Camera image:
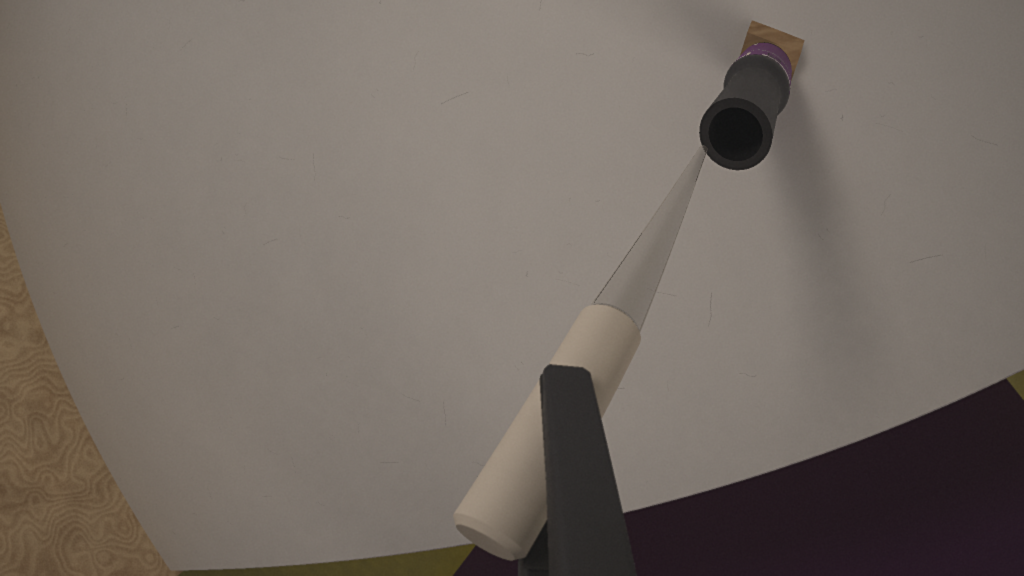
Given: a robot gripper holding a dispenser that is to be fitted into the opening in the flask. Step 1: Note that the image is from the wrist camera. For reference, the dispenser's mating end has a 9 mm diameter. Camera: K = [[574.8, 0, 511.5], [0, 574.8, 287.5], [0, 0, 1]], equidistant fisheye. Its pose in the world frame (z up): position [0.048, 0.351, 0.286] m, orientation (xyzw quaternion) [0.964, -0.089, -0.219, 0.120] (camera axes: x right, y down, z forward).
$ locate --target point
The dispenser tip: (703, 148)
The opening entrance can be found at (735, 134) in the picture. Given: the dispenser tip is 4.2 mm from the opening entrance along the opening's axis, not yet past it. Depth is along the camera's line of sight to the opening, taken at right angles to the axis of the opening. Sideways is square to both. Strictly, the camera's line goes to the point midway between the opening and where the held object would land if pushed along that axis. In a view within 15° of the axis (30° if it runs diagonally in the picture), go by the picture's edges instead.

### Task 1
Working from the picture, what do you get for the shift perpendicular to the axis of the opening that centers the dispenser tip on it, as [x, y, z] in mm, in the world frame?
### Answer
[7.0, 1.0, 1.1]

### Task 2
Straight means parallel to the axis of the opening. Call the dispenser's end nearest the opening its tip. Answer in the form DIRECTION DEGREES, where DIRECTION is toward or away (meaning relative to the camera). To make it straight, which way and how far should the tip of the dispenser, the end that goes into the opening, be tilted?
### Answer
away 16
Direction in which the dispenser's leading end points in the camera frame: [0.49, -0.67, 0.57]
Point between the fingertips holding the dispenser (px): (552, 413)

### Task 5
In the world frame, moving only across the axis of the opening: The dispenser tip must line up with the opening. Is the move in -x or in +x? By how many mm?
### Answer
7.0 mm +x

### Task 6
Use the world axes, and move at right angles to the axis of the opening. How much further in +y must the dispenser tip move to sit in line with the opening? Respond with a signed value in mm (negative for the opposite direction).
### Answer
1.0

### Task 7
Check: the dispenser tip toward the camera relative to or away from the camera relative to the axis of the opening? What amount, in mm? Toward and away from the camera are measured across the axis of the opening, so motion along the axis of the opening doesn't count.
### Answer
5.4 mm away

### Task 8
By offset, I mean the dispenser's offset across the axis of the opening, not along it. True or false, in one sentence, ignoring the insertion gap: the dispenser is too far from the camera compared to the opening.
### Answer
True, it is too far from the camera.

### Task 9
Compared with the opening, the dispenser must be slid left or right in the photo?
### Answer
Right

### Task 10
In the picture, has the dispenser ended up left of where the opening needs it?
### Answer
Yes
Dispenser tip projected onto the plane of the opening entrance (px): (706, 143)
